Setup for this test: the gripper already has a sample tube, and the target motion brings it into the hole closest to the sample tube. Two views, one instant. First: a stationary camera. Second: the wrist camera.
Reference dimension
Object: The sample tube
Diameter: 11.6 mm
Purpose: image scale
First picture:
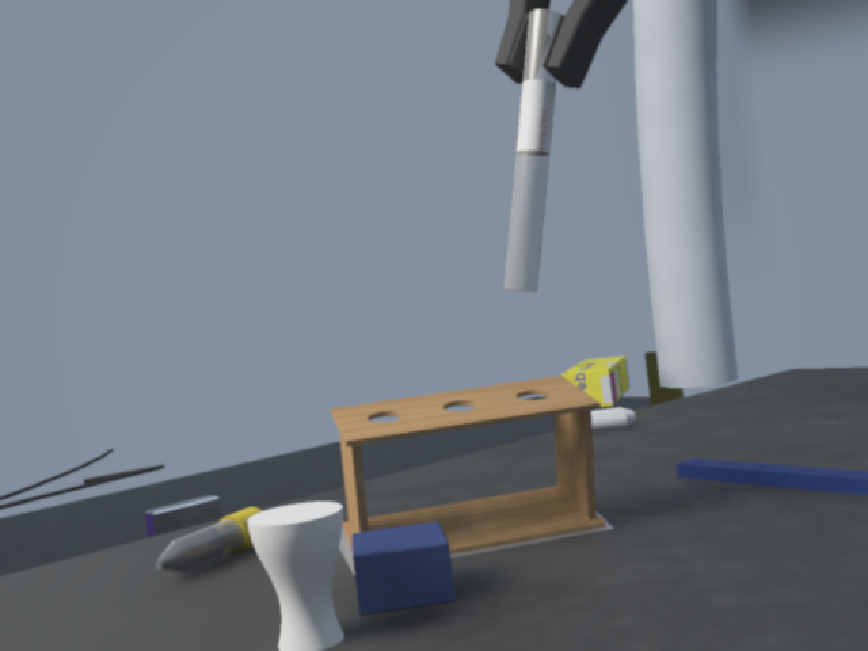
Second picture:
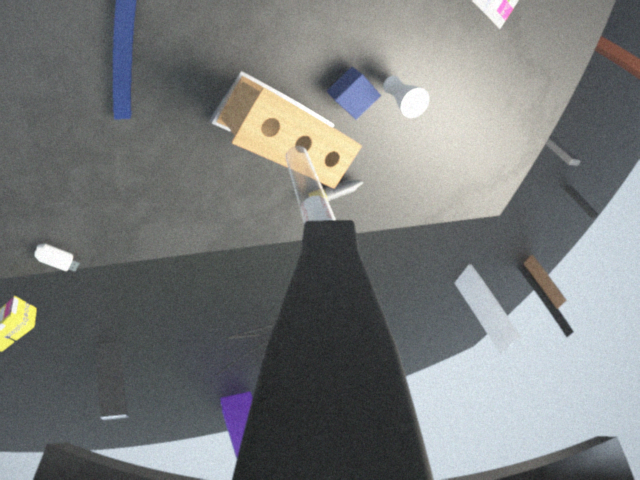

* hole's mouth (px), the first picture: [533, 394]
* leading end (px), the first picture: [520, 291]
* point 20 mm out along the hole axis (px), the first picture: [530, 340]
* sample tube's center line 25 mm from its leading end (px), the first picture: [527, 220]
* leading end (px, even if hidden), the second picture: [296, 155]
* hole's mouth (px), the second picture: [270, 127]
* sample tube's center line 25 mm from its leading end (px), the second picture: [304, 178]
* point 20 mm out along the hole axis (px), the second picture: [283, 138]
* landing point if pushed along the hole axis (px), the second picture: [270, 132]
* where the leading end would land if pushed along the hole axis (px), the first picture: [526, 393]

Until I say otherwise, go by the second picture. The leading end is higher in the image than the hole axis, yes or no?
no

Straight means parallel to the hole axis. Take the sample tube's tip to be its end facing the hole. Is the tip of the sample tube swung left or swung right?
It's swung right.

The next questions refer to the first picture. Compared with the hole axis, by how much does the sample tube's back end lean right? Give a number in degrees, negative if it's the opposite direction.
9

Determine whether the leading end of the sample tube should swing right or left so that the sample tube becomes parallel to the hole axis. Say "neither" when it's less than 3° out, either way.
right
